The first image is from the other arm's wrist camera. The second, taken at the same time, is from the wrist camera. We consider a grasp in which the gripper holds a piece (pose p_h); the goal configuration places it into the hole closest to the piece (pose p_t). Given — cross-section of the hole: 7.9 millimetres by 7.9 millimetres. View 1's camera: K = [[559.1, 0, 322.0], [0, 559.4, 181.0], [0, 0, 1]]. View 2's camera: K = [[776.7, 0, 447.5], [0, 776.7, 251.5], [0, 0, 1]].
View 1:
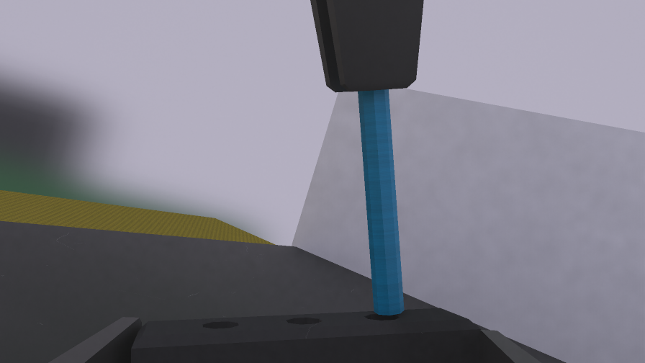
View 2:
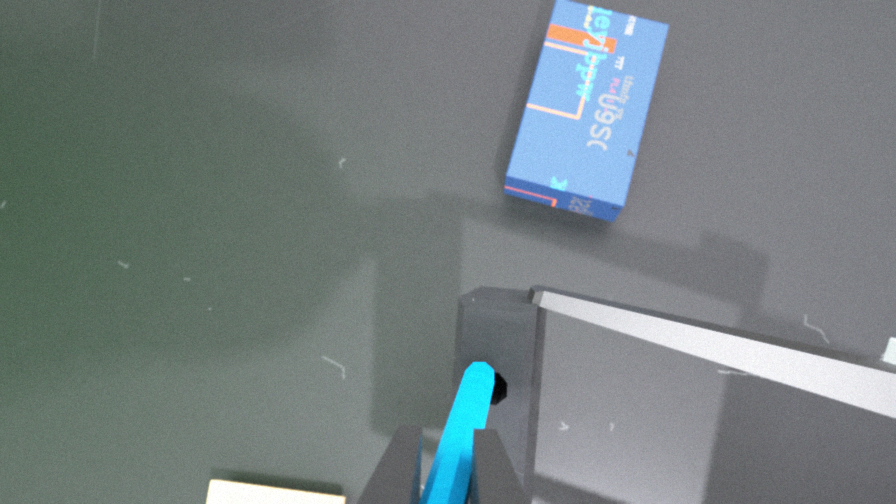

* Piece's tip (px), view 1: (389, 310)
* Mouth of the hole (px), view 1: (381, 316)
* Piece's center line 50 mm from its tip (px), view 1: (374, 108)
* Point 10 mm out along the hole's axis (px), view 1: (381, 275)
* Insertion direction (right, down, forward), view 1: [0.00, 1.00, -0.05]
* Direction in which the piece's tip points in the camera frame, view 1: [0.08, 1.00, 0.06]
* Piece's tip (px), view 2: (479, 375)
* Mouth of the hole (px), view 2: (490, 388)
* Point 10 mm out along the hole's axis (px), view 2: (484, 397)
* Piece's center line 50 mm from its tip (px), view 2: (456, 458)
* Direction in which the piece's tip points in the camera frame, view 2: [0.12, -0.14, 0.98]
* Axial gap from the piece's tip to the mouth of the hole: 0.8 mm
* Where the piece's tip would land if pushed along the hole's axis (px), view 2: (480, 375)
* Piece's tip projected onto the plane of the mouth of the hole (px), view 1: (389, 314)
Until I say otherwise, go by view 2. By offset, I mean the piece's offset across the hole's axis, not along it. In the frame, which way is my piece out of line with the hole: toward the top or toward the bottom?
top
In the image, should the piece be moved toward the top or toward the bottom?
Bottom
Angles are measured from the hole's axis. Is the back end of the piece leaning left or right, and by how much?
Right, 4°
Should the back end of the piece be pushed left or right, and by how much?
Left, 4°
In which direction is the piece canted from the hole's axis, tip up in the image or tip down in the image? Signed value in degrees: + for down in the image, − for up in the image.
-6
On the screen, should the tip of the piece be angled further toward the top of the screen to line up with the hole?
No
